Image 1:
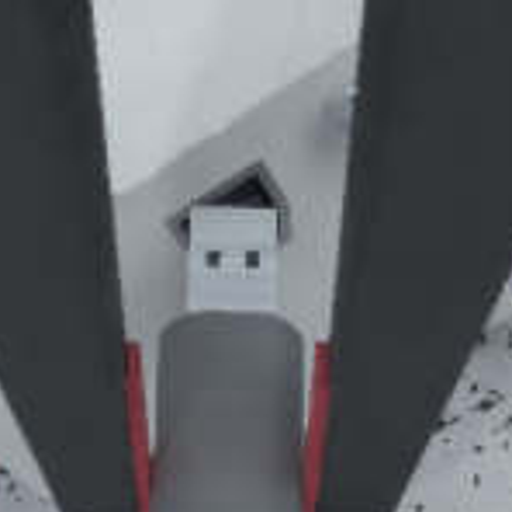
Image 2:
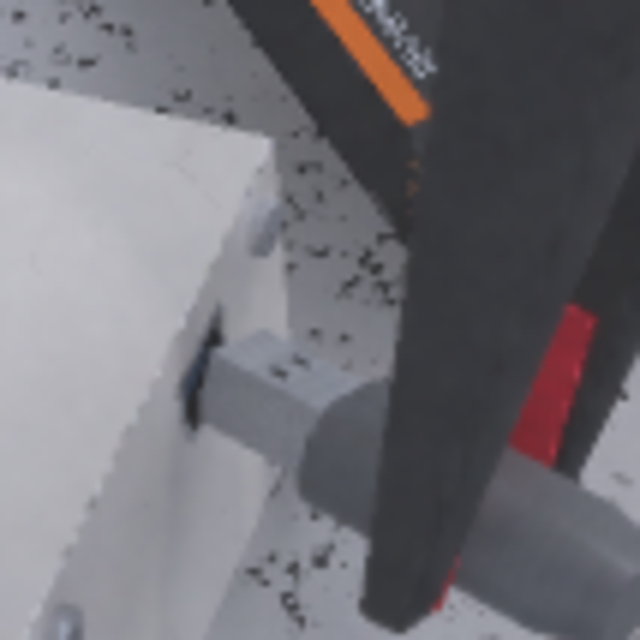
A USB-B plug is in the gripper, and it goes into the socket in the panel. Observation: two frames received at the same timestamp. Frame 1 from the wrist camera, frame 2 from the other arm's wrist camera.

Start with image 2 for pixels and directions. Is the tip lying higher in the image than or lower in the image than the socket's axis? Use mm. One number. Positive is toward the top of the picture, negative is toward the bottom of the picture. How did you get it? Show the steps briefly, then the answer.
Tip at (225, 374), socket at (203, 378)
Gap along the axis ≈ 2.2 mm
Pushed straight in, it lands at (201, 369)
Its miss has a component of 8.8 px toward the top of the picture
Scale that way ≈ 11.57 px/mm
Offset = 8.8 / 11.57 = 0.8 mm
Answer: +0.8

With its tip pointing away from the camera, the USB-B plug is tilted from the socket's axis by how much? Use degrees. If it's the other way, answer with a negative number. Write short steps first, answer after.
If it were straight, the USB-B plug would be seen about 74° from end-on
It's seen about 66° from end-on
Its rear end leans 74 - 66 = 8° nearer to the camera, so its tip points further from the camera
Answer: +8

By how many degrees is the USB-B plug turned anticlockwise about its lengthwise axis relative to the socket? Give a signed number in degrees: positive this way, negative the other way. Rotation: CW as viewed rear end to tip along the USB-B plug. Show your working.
Across its tip, its midline runs from (215, 411) to (236, 338)
Matched to the socket, that would run from (227, 401) to (224, 347)
So it's rolled about 28° clockwise
Answer: -28

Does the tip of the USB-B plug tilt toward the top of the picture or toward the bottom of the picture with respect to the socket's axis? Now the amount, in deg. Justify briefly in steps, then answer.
Tip at (225, 374)
30 mm back along its center line: (517, 536)
If it were straight, that would be at (560, 456)
The difference has a component of 87.3 px toward the bottom of the picture
At about 12.04 px/mm, that's 87.3 / 12.04 = 7.3 mm
Its rear end leans asin(7.3 / 30) = 14° that way, so its tip points toward the top of the picture
Answer: up, 14°

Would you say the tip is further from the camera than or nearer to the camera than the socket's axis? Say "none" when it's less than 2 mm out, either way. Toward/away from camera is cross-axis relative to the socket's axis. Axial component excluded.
none

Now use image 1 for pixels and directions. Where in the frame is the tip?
(233, 233)

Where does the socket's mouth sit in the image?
(236, 225)

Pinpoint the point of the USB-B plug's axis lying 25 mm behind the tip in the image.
(227, 471)

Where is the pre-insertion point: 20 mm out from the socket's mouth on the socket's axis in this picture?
(282, 383)

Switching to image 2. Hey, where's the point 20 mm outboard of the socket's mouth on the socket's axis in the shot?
(422, 432)

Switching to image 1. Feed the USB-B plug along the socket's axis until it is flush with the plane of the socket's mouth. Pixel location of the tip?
(229, 217)

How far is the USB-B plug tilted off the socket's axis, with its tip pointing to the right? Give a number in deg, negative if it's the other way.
+15

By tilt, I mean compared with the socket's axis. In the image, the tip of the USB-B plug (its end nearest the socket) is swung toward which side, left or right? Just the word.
right
